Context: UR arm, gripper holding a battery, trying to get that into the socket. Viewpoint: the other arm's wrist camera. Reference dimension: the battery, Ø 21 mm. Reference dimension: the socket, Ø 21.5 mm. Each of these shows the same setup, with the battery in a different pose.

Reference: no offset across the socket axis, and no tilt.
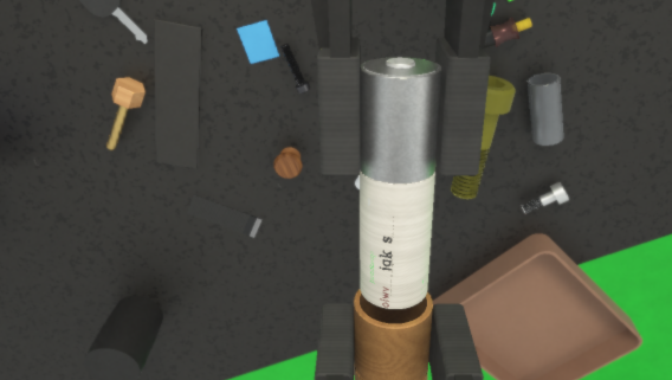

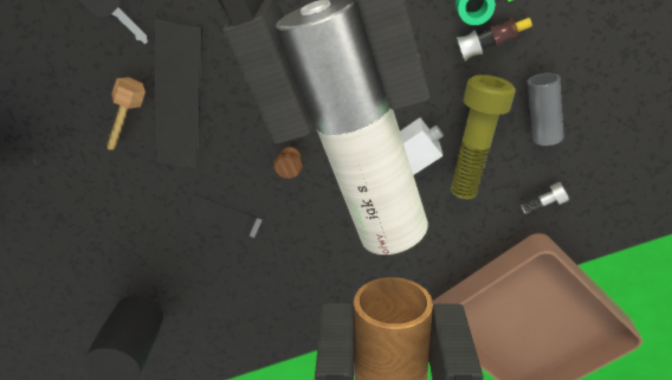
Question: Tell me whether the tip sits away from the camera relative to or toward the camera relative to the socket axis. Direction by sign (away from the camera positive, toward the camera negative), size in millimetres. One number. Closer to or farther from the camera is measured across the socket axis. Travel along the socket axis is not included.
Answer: 4.7
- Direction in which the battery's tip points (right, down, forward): [0.30, 0.81, 0.51]

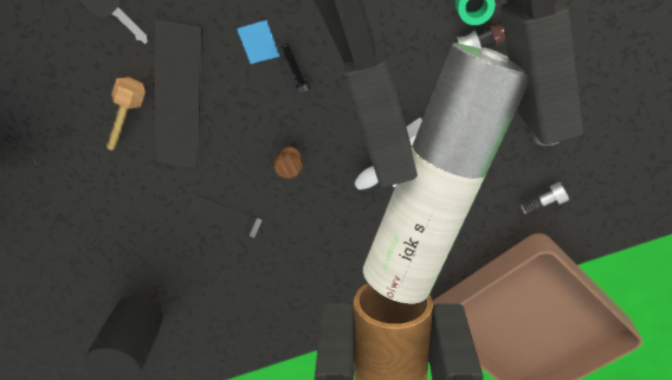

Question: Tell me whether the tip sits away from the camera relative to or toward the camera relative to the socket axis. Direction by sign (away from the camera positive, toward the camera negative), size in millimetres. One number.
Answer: -4.7
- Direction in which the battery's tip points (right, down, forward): [-0.32, 0.86, 0.39]

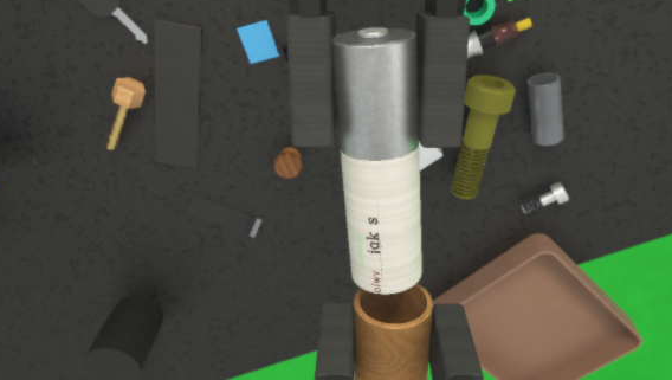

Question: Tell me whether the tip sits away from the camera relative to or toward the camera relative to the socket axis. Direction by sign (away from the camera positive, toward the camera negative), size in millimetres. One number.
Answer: -3.7
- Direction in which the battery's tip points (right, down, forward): [0.07, 0.90, 0.43]

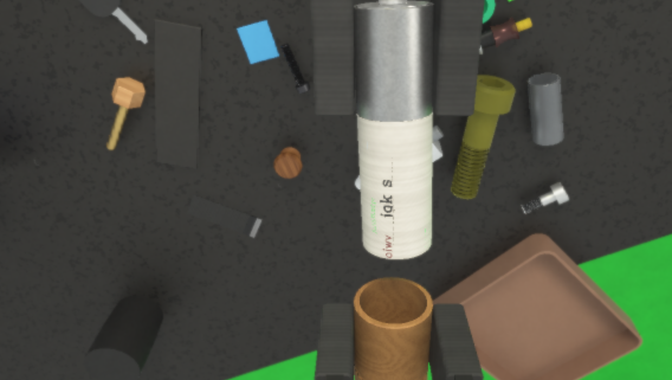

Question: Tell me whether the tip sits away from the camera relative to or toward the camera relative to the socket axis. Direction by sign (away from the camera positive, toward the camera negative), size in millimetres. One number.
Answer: 4.0
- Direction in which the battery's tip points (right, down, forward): [0.04, 0.92, 0.38]
